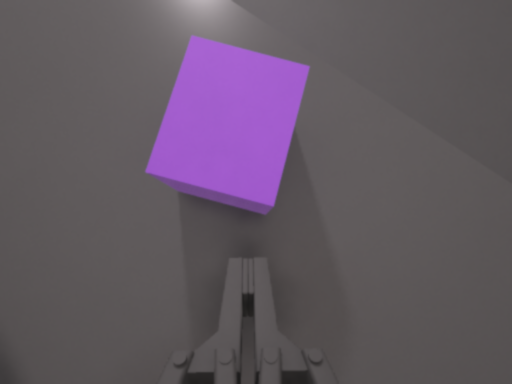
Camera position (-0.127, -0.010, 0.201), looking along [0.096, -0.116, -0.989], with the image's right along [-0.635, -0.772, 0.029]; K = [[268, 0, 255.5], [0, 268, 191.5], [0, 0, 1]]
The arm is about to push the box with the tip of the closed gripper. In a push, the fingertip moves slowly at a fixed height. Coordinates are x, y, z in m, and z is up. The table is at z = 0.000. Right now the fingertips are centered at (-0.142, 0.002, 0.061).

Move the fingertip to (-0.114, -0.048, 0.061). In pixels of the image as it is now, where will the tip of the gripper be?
(287, 169)

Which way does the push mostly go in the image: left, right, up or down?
up

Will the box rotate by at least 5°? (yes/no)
yes
